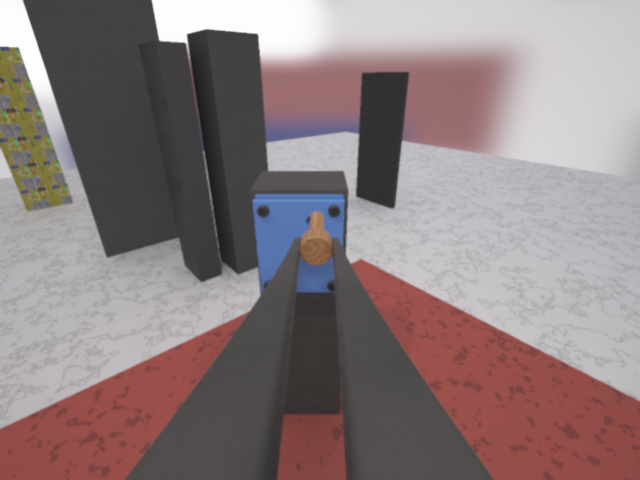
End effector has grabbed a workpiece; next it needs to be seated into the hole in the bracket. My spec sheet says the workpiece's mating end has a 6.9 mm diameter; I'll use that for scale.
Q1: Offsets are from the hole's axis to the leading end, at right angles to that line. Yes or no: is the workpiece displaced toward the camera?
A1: Yes
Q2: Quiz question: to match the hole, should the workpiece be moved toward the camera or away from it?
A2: Away from it
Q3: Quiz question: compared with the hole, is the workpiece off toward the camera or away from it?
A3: Toward it
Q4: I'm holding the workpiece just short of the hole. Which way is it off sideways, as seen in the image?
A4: Right.
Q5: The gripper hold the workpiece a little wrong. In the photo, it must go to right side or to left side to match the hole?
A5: Left side
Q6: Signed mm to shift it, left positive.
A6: 2.1 mm
